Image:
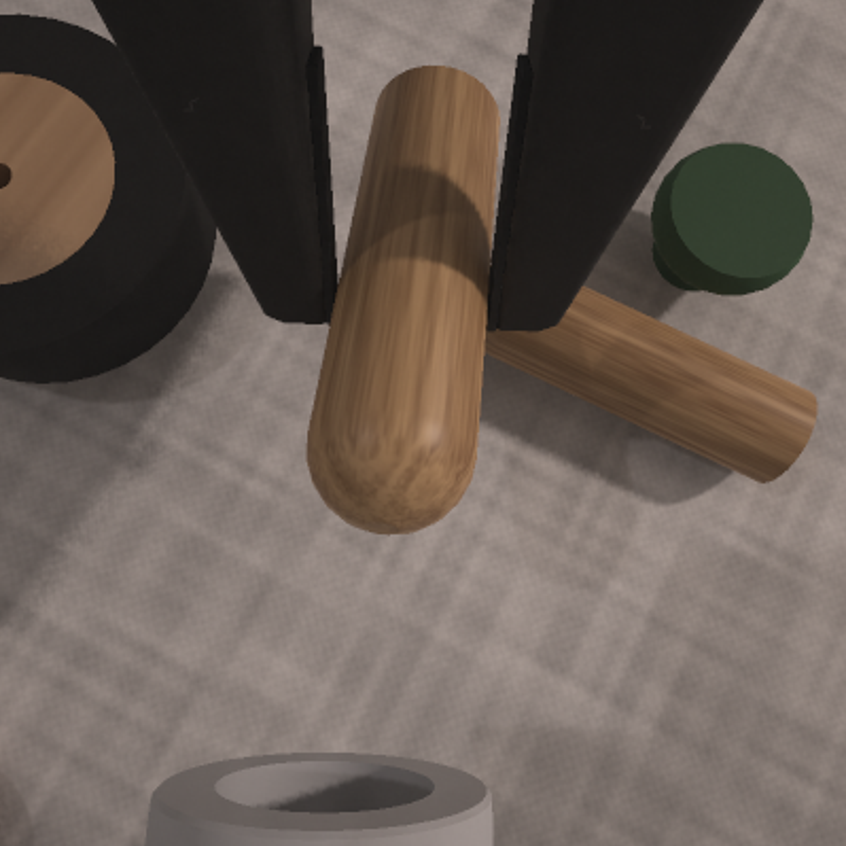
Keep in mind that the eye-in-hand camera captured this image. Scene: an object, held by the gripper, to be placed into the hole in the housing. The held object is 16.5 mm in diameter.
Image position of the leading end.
(381, 528)

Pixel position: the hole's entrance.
(326, 783)

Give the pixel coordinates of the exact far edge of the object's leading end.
(379, 534)

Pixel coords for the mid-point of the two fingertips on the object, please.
(411, 317)

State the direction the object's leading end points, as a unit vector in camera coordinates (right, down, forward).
[-0.10, 0.86, -0.50]

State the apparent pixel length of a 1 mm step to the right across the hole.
12.6

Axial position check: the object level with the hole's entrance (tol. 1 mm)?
No

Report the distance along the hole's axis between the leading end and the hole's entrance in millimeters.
20.4 mm

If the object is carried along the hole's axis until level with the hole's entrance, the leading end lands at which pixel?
(370, 780)

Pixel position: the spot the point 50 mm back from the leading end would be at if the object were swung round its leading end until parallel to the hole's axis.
(400, 83)

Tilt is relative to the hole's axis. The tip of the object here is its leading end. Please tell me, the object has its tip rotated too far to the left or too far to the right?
Too far to the left.

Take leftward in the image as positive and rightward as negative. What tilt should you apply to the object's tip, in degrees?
-6°

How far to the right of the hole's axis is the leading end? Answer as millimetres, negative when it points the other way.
3.5

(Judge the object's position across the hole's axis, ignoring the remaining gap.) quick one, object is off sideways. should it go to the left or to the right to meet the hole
to the left

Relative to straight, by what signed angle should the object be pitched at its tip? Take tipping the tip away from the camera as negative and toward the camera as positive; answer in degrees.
-12°

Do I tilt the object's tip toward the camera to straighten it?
No.

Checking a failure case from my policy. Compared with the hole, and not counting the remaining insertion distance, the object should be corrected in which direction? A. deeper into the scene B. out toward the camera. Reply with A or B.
B

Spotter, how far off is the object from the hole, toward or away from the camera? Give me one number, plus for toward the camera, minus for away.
-1.2 mm
